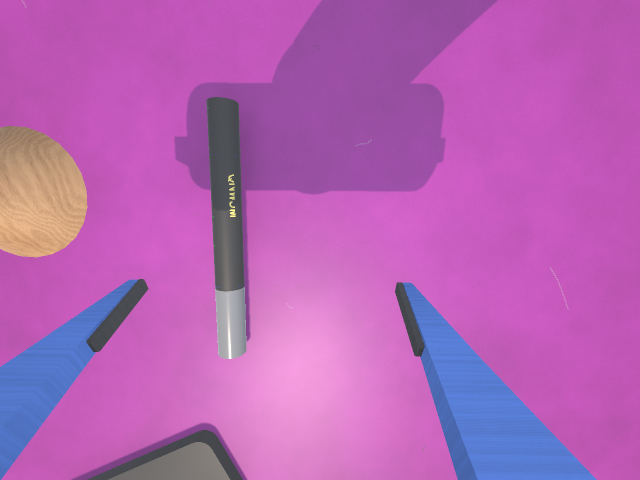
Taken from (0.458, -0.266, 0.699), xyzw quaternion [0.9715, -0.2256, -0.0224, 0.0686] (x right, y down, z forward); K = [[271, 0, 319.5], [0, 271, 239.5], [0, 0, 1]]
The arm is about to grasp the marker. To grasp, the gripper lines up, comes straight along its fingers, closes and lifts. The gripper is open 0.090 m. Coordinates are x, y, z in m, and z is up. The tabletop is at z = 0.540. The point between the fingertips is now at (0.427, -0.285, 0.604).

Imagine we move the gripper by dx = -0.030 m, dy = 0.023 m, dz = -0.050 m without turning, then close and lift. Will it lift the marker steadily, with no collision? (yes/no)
no
